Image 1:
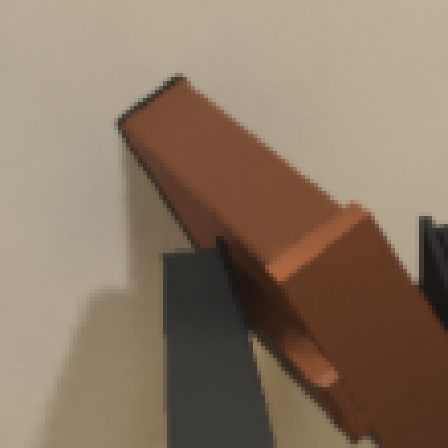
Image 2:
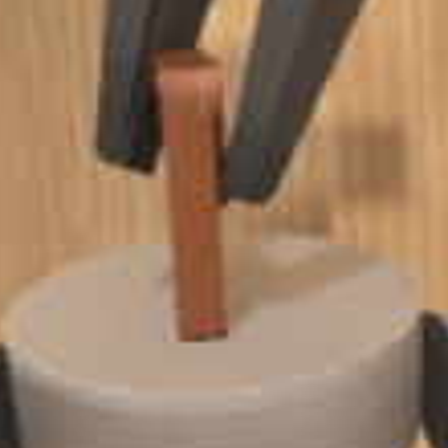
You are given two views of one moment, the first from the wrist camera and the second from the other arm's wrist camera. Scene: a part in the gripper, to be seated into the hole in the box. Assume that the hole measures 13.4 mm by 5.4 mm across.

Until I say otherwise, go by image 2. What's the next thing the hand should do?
It's lined up and straight, so guide it straight in.
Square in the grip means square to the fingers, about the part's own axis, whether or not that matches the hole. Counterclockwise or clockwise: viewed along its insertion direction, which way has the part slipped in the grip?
It has slipped counterclockwise in the grip.
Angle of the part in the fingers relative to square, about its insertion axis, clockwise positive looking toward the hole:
-28°
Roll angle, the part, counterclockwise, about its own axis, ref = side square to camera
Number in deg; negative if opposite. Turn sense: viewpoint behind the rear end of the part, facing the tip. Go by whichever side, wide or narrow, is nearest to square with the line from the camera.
+2
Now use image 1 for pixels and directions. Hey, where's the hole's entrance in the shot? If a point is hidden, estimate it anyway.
[202, 181]
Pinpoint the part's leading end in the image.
[204, 182]
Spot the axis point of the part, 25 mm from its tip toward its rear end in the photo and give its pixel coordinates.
[369, 337]
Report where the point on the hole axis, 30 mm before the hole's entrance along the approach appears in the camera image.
[408, 375]
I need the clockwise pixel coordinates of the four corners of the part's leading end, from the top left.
[118, 123], [183, 75], [288, 240], [225, 288]
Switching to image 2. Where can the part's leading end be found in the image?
[200, 315]
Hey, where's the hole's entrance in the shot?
[200, 317]
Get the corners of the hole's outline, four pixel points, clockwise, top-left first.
[174, 297], [220, 293], [229, 338], [179, 343]
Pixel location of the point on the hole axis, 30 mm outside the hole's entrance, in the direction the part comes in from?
[182, 49]
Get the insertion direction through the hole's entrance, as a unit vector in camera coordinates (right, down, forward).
[0.02, 0.94, 0.33]
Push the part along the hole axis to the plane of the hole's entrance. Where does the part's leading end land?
[200, 316]
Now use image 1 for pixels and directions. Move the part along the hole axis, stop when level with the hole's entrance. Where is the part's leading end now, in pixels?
[203, 181]
